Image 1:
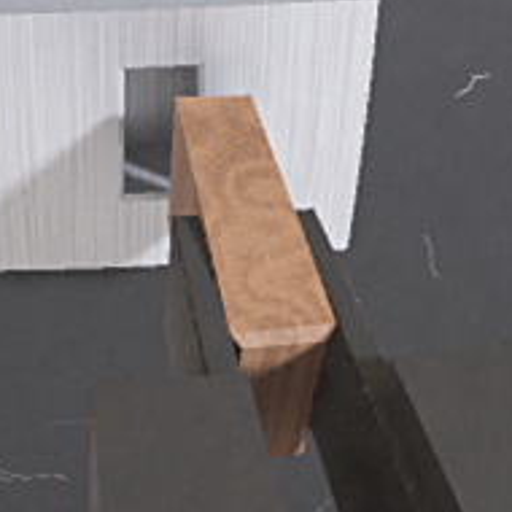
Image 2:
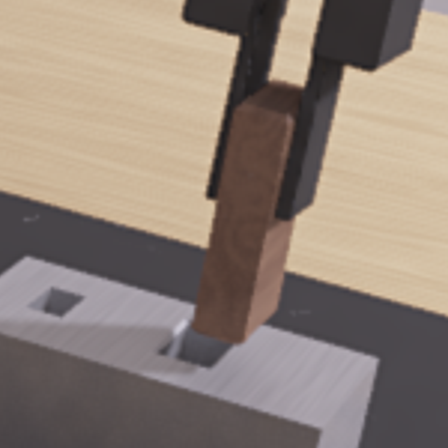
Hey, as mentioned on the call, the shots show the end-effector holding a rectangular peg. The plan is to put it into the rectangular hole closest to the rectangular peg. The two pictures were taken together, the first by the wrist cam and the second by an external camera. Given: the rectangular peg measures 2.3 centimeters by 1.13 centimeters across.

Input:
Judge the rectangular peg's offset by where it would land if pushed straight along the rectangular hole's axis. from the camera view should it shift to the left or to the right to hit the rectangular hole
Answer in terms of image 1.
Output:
to the left

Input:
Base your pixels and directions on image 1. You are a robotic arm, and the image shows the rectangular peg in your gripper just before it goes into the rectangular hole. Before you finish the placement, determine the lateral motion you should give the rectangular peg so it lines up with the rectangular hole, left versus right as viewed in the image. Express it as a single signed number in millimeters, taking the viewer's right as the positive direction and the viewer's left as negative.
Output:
-6.1 mm

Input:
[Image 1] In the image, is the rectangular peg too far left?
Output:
No

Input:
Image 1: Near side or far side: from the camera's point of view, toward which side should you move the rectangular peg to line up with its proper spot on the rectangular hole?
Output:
Near side

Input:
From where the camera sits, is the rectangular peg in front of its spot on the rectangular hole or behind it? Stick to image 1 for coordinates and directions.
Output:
behind

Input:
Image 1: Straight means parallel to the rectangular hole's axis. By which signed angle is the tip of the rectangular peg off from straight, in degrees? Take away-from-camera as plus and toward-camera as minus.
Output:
-3°
